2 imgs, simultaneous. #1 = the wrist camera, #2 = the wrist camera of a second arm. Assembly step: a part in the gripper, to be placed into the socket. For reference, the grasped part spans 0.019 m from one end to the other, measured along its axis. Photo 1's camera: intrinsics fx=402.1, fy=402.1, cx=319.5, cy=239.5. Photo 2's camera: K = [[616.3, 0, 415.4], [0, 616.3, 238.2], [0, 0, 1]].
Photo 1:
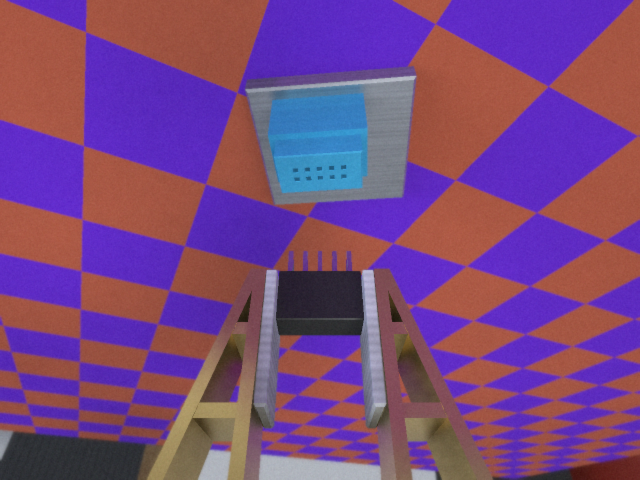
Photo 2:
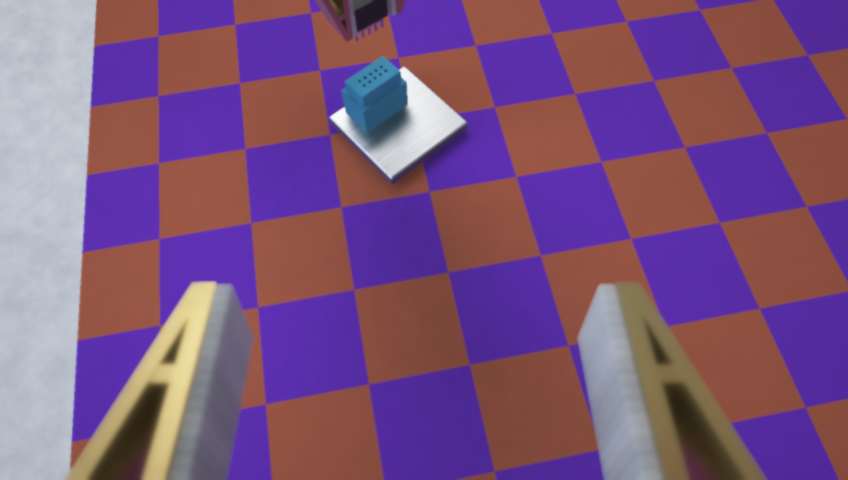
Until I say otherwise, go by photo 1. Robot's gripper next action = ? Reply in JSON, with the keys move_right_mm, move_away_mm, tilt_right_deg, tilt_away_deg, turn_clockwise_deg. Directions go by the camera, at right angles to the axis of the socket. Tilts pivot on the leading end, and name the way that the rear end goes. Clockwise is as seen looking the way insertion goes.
{"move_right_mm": 0.0, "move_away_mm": 0.0, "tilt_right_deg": 0, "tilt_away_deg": 0, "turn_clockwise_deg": -5}

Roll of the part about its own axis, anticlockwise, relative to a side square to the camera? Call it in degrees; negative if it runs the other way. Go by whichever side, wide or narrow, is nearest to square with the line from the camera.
0

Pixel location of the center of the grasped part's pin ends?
(319, 256)

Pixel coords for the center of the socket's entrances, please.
(319, 173)

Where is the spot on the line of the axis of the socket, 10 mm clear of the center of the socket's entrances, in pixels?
(319, 198)

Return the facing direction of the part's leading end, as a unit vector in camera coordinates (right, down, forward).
[0.00, -0.78, 0.63]

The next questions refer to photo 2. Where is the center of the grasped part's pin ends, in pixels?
(367, 31)

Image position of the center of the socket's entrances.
(372, 75)

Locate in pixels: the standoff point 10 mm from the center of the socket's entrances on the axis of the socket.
(371, 62)

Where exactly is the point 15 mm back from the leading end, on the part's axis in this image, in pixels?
(364, 5)

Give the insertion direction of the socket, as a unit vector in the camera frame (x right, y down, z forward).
[0.02, 0.44, 0.90]

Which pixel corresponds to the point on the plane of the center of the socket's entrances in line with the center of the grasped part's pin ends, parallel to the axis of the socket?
(372, 75)

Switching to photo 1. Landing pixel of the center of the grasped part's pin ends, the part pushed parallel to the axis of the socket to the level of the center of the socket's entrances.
(319, 173)
